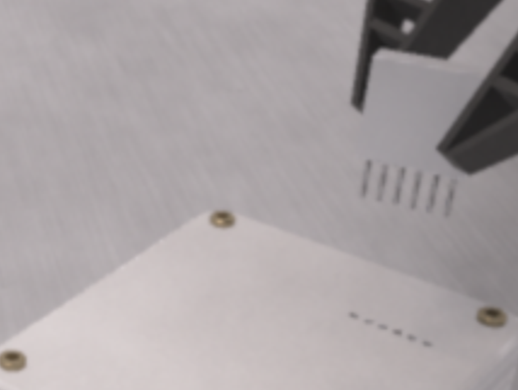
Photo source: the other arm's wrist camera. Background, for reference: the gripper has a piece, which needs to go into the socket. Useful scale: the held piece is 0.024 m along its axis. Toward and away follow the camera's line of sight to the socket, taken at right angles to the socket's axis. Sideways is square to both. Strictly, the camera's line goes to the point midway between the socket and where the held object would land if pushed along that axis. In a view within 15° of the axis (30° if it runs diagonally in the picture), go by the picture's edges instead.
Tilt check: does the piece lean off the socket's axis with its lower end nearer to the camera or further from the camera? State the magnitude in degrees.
2 deg nearer
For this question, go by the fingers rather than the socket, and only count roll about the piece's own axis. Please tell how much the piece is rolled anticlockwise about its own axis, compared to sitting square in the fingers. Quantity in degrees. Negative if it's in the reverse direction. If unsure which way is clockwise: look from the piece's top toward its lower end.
31
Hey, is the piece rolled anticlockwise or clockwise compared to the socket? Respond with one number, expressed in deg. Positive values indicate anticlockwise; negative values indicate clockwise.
11
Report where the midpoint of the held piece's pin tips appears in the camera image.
[403, 205]
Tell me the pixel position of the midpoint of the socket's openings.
[390, 329]
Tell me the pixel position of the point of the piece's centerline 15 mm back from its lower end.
[422, 115]
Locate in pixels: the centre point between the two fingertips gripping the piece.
[408, 139]
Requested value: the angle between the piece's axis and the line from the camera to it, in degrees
65
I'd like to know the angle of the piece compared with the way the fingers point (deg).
40
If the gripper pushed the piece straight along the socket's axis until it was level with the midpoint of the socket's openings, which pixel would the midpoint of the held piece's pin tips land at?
[377, 332]
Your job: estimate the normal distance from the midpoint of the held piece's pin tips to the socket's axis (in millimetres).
2.7
